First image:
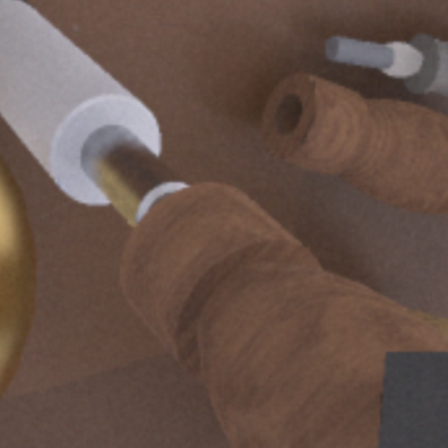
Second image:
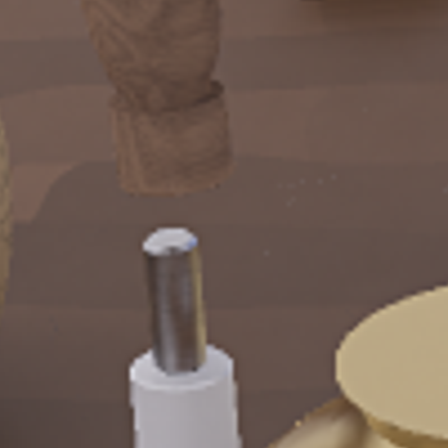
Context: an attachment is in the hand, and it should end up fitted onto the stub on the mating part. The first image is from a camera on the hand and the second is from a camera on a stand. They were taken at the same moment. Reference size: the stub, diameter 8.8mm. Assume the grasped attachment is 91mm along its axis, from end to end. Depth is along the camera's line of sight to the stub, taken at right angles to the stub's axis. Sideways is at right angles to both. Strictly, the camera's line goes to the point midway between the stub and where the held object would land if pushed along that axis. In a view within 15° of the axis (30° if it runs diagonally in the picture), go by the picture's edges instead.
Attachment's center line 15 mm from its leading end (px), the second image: (165, 88)
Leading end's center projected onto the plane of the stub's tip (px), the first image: (154, 215)
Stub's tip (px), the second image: (169, 237)
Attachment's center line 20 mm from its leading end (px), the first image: (282, 346)
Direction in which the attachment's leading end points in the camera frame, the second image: [0.15, 0.94, 0.32]
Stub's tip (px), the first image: (171, 217)
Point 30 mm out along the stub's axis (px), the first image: (287, 333)
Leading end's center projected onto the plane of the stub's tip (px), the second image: (182, 240)
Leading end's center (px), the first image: (190, 252)
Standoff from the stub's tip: 10.8 mm
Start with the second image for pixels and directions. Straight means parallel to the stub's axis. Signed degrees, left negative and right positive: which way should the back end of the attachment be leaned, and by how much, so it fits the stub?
+3°
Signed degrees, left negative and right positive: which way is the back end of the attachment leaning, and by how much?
-3°
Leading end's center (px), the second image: (177, 178)
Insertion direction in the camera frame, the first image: [-0.47, -0.30, 0.83]
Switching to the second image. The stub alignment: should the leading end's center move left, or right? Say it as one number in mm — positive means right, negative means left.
-2.0
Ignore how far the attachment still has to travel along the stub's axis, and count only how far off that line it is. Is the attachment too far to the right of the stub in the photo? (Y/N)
Y
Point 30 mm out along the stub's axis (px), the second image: (154, 64)
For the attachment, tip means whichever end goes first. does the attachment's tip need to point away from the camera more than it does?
yes
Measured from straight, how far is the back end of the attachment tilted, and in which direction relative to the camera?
6°, away from the camera
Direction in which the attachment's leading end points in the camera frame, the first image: [-0.52, -0.37, 0.77]
